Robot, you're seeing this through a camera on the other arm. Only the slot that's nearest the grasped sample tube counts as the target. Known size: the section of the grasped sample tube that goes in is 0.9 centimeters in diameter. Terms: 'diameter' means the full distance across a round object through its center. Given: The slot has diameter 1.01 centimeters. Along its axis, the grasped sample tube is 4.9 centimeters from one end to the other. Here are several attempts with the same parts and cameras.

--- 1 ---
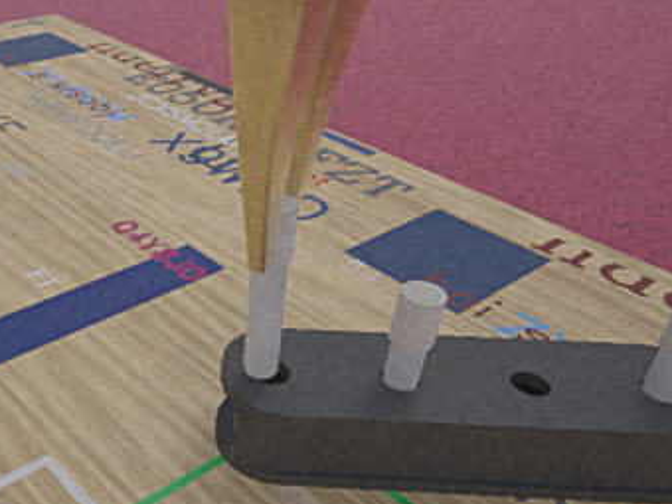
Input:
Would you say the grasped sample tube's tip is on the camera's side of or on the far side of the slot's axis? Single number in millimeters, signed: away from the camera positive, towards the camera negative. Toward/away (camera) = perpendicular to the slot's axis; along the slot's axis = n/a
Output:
-2

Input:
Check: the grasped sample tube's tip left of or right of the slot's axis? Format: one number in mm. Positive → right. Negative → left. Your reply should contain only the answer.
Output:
-3

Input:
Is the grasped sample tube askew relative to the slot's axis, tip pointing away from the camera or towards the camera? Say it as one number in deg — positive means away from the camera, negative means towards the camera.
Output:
-1
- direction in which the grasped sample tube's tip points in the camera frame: [0.02, 0.84, 0.55]

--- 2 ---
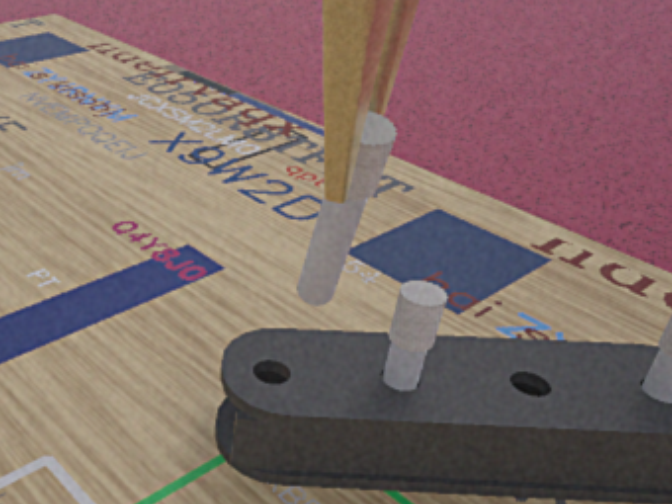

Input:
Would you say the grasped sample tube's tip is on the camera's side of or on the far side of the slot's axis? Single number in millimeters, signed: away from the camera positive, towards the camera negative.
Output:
-2

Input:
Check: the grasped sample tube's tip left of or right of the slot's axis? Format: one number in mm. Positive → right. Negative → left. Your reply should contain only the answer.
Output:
7

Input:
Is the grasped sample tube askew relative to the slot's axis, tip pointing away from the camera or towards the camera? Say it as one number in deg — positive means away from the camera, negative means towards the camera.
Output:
13
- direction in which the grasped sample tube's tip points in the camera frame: [-0.05, 0.66, 0.75]
